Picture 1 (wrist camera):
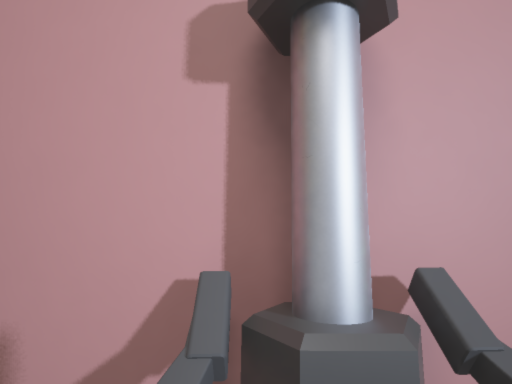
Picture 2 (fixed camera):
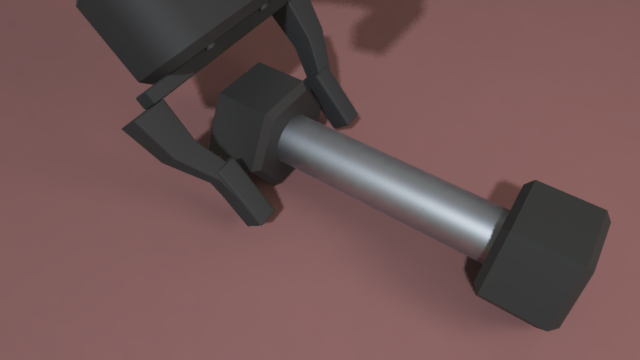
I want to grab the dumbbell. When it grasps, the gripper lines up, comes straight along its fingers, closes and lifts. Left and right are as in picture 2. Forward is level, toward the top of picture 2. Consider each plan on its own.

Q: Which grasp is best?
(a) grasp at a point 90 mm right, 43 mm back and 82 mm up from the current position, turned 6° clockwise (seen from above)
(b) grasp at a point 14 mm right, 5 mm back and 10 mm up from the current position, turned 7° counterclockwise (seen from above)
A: (b)

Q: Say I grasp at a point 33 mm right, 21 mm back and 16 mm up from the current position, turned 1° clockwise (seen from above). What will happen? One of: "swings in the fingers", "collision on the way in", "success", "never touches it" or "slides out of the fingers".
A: success

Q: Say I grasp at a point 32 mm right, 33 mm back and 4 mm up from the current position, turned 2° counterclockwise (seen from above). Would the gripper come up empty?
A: No

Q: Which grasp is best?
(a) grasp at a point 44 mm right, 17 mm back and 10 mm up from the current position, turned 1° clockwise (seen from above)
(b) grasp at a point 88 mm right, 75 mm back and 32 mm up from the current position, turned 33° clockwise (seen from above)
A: (a)

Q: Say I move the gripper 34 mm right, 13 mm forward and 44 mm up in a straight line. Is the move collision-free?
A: Yes.

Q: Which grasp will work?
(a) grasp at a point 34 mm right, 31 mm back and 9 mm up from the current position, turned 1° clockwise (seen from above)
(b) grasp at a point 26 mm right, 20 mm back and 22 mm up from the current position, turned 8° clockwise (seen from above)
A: (a)

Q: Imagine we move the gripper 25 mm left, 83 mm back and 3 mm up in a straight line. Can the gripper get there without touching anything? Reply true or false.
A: false

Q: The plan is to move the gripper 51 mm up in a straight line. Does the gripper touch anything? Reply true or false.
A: false
